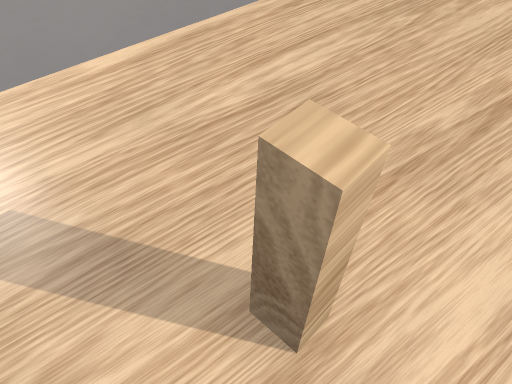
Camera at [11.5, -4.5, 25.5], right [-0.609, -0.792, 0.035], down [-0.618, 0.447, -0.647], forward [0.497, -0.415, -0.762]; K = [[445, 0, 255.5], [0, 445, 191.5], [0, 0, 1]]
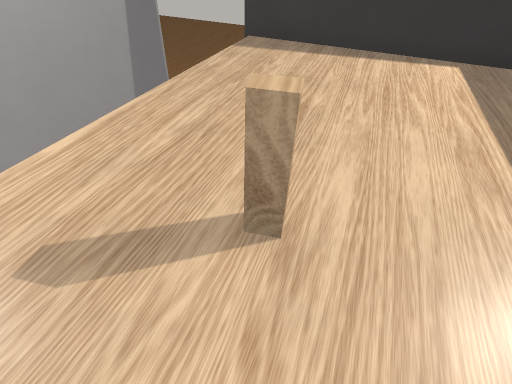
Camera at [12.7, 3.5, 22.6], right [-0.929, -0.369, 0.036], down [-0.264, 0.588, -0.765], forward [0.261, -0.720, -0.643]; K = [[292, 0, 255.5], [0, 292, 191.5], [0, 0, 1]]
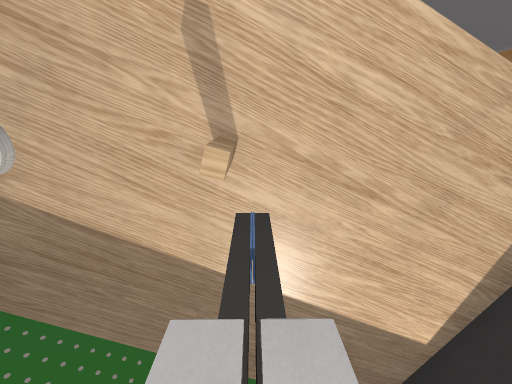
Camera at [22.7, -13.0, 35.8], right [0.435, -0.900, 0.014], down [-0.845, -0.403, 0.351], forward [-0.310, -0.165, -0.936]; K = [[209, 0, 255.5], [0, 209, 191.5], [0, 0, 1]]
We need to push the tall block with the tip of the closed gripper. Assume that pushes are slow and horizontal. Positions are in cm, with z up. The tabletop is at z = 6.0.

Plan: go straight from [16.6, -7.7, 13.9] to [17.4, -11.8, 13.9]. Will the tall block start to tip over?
Yes
